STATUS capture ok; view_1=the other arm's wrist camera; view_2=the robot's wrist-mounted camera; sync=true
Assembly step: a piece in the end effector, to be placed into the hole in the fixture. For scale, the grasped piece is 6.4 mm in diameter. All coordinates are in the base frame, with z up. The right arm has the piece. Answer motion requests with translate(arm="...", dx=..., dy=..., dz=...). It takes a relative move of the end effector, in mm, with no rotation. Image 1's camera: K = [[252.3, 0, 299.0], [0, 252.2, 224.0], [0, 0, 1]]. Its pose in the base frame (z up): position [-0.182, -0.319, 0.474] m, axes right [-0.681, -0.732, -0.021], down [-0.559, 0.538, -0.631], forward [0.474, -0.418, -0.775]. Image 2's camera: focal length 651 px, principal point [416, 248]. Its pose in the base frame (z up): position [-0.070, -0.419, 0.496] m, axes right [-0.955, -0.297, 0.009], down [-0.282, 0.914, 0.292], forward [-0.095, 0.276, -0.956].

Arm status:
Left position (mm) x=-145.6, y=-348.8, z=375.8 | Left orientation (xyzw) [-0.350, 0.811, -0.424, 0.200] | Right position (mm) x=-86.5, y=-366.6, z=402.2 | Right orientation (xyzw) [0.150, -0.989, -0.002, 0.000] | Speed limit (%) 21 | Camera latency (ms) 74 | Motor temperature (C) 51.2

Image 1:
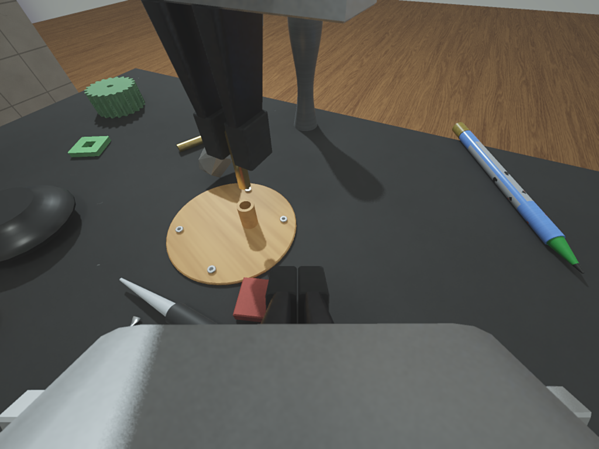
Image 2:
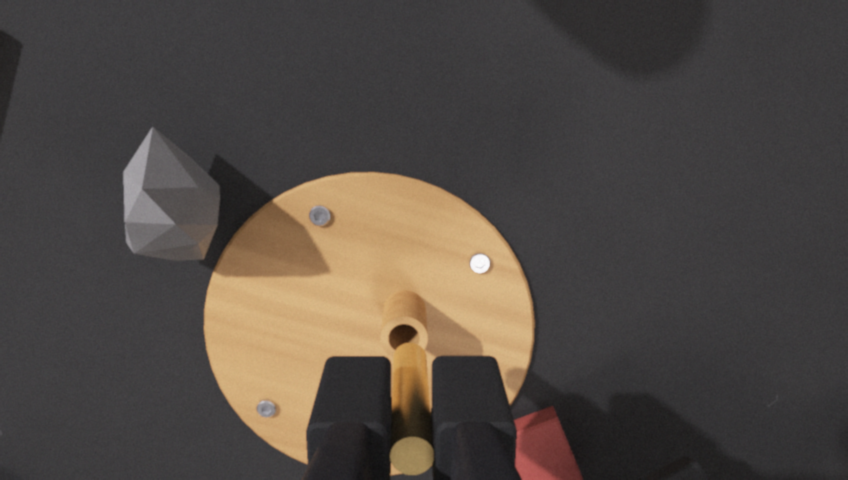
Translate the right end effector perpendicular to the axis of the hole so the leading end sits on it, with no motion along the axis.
translate(arm="right", dx=0.6, dy=2.5, dz=0.0)
